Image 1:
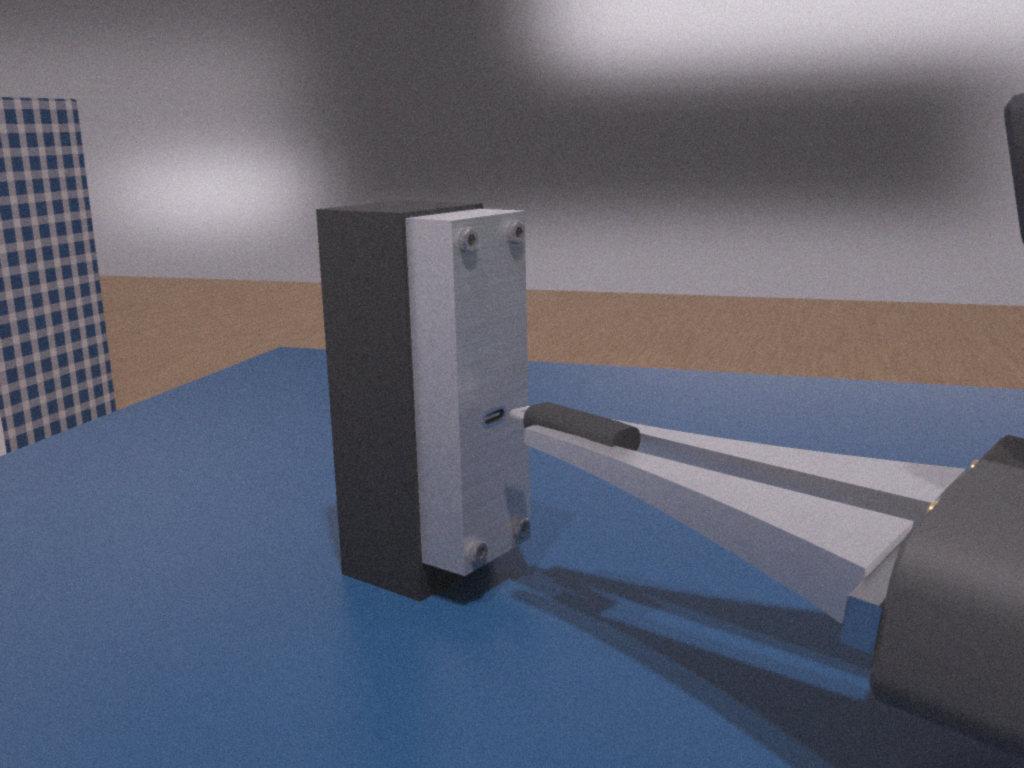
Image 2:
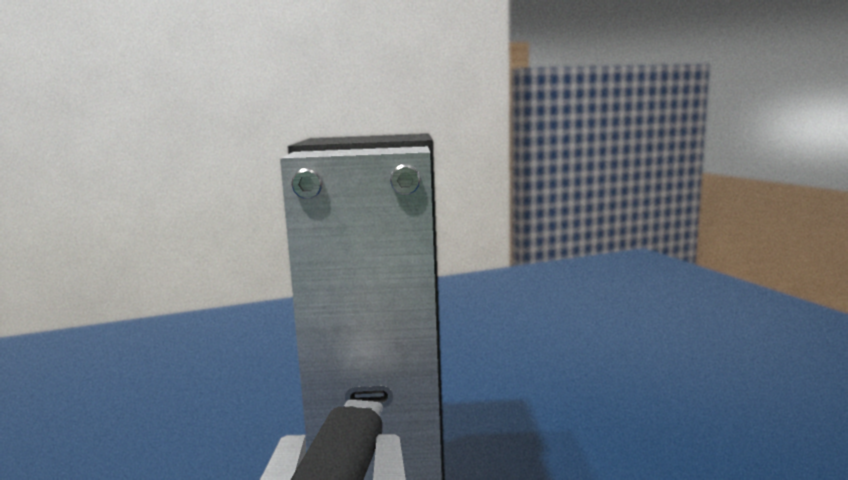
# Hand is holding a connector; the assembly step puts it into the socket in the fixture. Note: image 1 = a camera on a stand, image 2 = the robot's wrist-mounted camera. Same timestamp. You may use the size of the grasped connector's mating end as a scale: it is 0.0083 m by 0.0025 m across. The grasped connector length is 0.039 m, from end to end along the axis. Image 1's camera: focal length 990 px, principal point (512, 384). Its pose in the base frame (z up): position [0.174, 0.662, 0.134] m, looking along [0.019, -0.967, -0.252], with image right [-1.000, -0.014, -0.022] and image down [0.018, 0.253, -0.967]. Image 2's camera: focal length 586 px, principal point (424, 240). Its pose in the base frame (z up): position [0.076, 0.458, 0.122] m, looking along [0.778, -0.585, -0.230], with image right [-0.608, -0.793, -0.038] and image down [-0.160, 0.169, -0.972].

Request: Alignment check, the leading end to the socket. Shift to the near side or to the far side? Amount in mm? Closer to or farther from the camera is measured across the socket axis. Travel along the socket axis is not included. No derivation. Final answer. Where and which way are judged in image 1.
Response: 1.2 mm to the far side
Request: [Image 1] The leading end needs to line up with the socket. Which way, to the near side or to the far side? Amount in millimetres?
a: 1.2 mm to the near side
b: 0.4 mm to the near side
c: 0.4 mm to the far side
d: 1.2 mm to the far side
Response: d
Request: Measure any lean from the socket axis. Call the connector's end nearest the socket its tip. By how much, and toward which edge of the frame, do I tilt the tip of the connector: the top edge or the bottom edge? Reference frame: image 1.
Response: 4° toward the bottom edge
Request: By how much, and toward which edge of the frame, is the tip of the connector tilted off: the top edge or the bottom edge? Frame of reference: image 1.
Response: 4° toward the top edge
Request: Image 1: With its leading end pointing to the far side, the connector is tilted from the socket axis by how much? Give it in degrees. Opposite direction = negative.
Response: +10
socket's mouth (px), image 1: (494, 416)
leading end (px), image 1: (519, 411)
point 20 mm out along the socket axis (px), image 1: (553, 427)
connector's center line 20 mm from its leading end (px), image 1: (572, 427)
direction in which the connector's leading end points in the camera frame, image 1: [-0.68, -0.18, 0.71]
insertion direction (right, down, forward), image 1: [-0.80, -0.13, 0.58]
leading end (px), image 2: (364, 405)
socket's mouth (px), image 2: (369, 397)
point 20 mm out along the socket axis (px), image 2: (362, 445)
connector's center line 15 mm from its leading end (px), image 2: (344, 445)
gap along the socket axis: 9.1 mm
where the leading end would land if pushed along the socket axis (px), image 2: (367, 385)
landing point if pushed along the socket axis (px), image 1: (493, 406)
